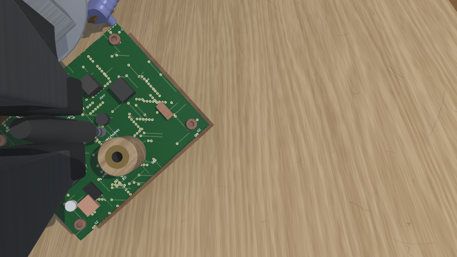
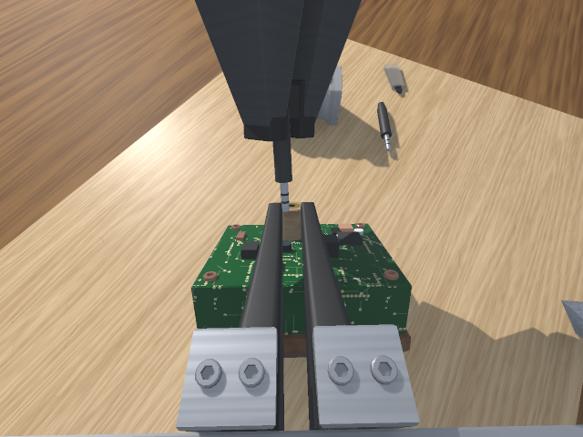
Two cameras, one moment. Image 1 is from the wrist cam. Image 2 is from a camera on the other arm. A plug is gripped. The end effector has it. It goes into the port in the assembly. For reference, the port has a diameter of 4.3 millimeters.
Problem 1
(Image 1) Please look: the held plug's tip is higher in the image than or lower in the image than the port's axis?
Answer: higher
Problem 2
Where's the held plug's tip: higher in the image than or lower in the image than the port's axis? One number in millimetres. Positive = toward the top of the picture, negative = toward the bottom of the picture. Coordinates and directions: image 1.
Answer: 10.6
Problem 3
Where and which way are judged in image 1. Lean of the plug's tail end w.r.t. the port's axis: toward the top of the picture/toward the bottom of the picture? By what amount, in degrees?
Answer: up, 3°
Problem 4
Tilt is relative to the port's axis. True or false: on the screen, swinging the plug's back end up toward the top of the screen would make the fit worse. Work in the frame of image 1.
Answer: True
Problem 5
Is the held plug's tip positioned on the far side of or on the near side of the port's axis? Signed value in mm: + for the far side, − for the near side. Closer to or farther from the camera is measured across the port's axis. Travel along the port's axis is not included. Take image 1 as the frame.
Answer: 3.5
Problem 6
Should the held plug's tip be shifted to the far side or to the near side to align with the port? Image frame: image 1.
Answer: near side
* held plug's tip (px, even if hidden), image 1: [101, 132]
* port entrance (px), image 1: [117, 157]
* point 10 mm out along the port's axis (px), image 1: [107, 160]
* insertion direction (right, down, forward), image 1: [-0.05, -0.02, 1.00]
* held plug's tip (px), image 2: [285, 211]
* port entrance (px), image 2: [291, 205]
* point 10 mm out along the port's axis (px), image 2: [290, 185]
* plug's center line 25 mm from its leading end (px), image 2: [282, 154]
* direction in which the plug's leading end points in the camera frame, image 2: [0.05, 0.93, 0.37]
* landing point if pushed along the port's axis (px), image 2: [285, 212]
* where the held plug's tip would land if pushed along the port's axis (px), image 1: [102, 132]
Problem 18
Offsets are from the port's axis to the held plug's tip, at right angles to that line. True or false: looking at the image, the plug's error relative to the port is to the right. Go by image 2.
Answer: False
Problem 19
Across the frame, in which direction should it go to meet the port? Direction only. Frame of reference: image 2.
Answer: right
